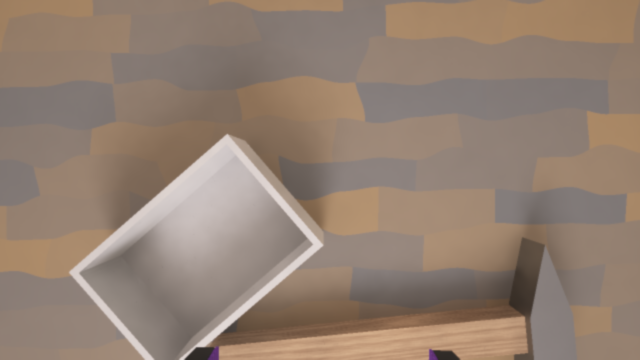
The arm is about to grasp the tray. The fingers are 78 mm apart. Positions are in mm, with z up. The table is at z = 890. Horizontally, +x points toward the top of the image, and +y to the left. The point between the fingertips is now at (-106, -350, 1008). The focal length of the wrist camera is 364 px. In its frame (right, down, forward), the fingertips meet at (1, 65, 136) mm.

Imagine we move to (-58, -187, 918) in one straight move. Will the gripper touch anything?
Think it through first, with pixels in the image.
Path of the gripper's tip: (323, 354) to (59, 203)
Height above the table: 118 mm to 28 mm
After 166 mm, a finger hits the tray at (146, 213).
Answer: Yes

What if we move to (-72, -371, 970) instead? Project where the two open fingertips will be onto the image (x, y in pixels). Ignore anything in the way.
(286, 244) and (451, 245)

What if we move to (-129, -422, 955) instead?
(386, 348) and (538, 350)
